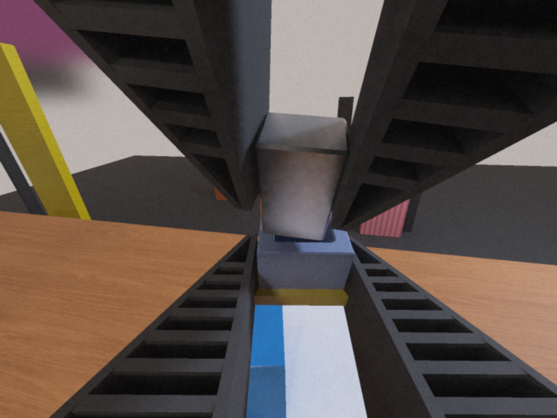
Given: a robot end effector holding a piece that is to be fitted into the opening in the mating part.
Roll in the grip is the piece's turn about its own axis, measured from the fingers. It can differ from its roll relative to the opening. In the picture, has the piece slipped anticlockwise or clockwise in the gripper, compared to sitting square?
anticlockwise
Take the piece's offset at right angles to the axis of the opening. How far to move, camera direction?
2.9 mm away from the camera.
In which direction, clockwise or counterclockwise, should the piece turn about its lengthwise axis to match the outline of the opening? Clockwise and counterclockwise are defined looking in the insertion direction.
Counterclockwise
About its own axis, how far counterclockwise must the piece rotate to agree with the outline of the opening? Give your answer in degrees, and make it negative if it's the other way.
7.4
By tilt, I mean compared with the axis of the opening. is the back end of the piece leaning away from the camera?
no
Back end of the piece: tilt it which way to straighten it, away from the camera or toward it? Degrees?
Away from the camera, 13.1°
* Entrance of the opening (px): [302, 225]
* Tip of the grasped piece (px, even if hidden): [294, 220]
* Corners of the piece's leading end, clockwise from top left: [270, 202], [321, 208], [321, 239], [264, 232]
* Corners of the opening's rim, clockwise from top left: [274, 212], [327, 213], [335, 241], [273, 240]
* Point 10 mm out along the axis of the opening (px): [305, 197]
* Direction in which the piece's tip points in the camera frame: [-0.01, 0.64, 0.77]
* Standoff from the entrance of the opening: 4.3 mm
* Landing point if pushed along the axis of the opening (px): [293, 231]
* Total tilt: 13.2 degrees
